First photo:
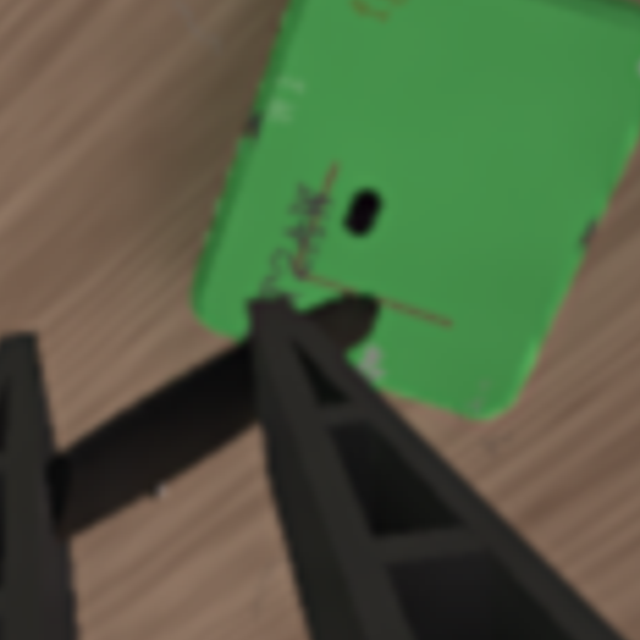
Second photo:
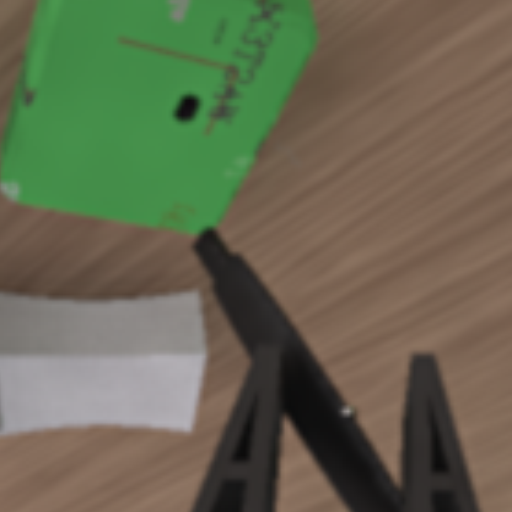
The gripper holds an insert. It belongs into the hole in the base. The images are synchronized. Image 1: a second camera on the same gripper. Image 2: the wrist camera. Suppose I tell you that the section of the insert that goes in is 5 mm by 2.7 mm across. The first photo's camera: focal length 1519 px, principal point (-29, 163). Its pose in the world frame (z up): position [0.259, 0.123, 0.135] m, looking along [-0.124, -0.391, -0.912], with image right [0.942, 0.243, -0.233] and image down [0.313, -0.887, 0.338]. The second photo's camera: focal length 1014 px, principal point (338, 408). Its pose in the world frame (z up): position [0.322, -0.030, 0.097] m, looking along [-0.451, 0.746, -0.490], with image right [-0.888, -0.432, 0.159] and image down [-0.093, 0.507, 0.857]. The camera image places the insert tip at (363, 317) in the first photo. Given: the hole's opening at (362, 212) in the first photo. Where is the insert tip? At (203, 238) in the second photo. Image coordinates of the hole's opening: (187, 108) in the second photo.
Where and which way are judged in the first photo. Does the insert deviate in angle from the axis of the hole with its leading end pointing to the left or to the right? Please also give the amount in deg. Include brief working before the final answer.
Leading end at (363, 317)
30 mm back along its center line: (192, 418)
If it were straight, that would be at (365, 499)
The difference has a component of 173.0 px to the left
At about 14.1 px/mm, that's 173.0 / 14.1 = 12.3 mm
Its tail end leans asin(12.3 / 30) = 24° that way, so its leading end points to the right
Final answer: 24 degrees right
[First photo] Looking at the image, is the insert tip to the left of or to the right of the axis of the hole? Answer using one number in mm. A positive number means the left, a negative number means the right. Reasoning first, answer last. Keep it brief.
Leading end at (363, 317), hole at (362, 212)
Gap along the axis ≈ 24.7 mm
Pushed straight in, it lands at (363, 214)
Its miss has a component of 0.3 px to the right
Scale that way ≈ 9.97 px/mm
Offset = 0.3 / 9.97 = 0.0 mm
Final answer: 0.0
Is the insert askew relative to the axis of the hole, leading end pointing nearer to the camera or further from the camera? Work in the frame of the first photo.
Further
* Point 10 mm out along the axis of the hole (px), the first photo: (363, 250)
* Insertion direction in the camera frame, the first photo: [0.23, -0.34, 0.91]
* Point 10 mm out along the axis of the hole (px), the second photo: (193, 158)
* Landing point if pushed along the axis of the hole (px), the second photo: (187, 107)
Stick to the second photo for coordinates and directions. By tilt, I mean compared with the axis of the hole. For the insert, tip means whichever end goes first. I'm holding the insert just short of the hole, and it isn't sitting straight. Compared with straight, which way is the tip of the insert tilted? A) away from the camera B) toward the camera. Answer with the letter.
B
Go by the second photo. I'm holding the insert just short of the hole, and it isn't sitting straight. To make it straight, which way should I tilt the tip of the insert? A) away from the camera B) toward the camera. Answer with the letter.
A
